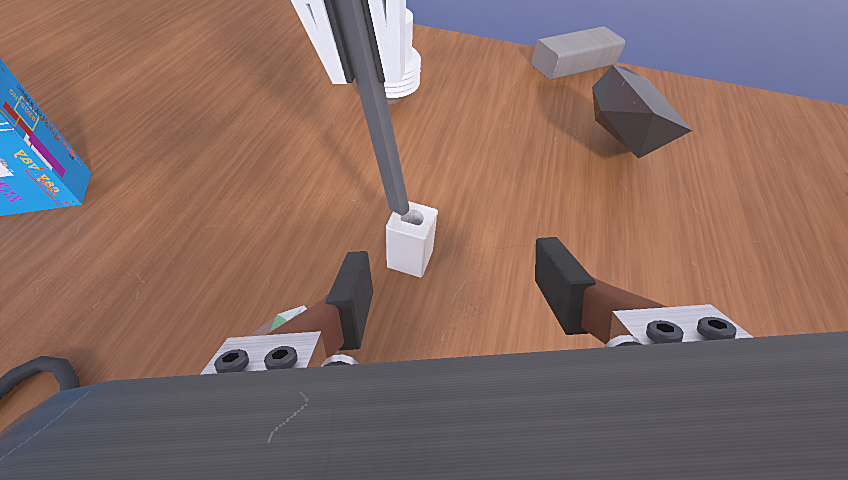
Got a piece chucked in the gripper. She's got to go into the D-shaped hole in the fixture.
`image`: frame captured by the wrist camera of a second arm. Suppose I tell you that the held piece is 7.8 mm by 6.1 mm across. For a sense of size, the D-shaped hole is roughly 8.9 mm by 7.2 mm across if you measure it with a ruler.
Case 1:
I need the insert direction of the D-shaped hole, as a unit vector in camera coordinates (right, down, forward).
[-0.06, 0.61, 0.79]

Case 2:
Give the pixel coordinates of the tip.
(399,209)

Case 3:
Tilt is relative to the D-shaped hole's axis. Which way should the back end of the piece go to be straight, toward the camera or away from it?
Toward the camera, by 2°.

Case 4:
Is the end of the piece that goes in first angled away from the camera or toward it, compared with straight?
toward

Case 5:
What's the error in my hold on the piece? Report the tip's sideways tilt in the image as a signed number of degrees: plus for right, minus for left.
10°

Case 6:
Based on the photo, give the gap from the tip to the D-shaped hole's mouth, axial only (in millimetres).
1.4 mm

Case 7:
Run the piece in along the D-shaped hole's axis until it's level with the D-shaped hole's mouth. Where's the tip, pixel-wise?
(399,211)

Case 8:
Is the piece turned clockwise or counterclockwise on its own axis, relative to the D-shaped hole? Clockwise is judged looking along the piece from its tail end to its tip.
clockwise

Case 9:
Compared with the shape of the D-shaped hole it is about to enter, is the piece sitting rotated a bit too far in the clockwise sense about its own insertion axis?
Yes

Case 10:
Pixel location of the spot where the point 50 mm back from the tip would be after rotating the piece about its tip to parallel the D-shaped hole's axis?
(400,91)

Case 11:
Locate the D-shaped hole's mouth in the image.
(412,218)

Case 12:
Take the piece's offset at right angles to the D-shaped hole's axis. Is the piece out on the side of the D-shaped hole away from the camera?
Yes

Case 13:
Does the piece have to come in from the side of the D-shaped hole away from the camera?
Yes

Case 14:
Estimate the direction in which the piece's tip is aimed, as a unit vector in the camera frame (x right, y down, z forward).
[0.12, 0.64, 0.76]
